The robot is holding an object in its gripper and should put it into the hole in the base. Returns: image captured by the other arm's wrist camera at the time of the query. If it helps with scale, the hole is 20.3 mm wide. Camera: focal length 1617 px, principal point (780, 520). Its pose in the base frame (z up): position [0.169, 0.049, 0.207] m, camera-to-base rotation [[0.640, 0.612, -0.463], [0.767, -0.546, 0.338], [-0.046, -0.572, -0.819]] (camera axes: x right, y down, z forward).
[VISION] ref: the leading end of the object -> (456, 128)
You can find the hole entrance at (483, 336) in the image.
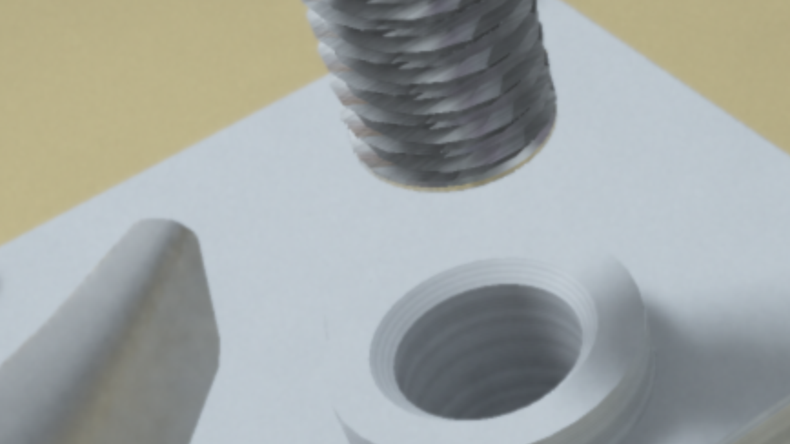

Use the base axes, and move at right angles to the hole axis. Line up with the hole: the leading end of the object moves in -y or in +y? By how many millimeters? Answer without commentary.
3.8 mm -y
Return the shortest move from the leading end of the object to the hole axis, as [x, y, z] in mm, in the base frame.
[-1.1, -3.8, -0.1]
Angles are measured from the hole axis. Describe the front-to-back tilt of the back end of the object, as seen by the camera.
Leaning toward the camera
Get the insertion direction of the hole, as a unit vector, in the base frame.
[0.10, 0.00, -1.00]
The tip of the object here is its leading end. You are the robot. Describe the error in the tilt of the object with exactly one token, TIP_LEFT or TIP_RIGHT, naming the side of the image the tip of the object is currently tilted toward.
TIP_LEFT
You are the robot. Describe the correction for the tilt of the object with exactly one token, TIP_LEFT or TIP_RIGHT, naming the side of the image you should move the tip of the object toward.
TIP_RIGHT
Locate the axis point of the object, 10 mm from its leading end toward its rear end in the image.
(431, 37)
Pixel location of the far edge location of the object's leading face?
(436, 72)
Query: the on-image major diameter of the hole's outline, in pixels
195
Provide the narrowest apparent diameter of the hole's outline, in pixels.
130
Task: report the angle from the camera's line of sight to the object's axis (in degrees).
53
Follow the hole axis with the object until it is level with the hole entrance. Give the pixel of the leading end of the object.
(518, 323)
